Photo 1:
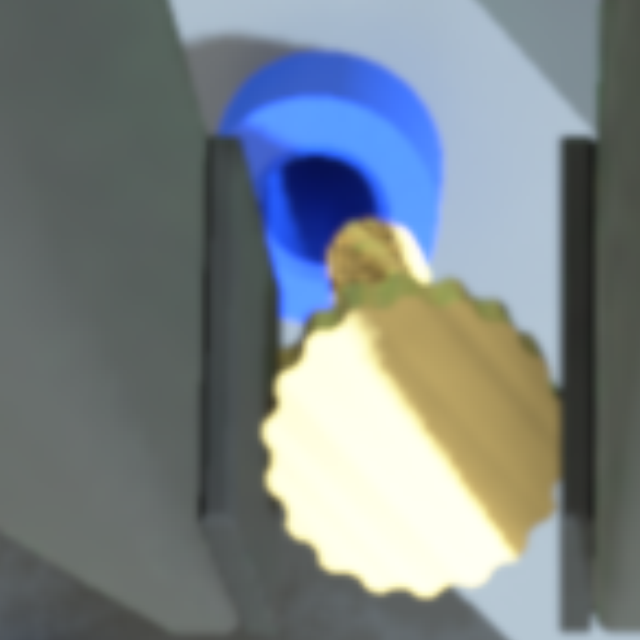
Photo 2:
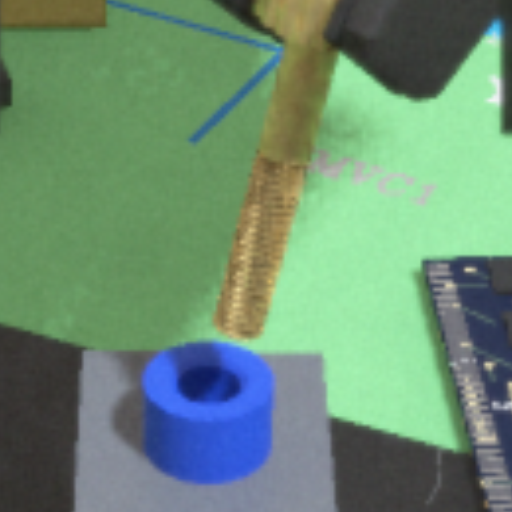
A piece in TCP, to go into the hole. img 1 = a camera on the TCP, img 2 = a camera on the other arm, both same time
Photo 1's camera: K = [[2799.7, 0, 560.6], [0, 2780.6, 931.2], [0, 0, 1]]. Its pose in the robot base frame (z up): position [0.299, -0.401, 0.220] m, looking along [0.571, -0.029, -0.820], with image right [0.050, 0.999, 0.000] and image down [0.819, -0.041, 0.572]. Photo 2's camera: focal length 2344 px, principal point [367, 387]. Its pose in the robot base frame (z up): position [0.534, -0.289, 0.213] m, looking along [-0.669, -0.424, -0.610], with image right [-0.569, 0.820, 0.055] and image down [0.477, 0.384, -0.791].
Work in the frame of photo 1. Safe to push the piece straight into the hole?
Not yet. Swing the piece's rear end 4 degrees left and 11 degrees away from the camera, pivoting on its tip. Move the piece 3.9 mm left and 1.0 mm away from the camera. Then guide it straight in.
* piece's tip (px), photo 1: [373, 265]
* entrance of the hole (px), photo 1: [319, 213]
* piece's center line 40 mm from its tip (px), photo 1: [413, 425]
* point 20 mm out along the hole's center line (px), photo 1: [294, 336]
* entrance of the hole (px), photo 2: [208, 379]
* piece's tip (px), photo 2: [237, 327]
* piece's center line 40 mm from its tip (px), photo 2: [322, 10]
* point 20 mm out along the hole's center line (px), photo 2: [211, 237]
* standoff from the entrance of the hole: 9.4 mm
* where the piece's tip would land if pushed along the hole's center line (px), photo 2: [236, 393]
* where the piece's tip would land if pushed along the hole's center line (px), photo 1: [381, 210]
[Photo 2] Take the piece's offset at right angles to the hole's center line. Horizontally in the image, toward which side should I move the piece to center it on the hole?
The left.
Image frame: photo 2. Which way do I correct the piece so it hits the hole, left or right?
left
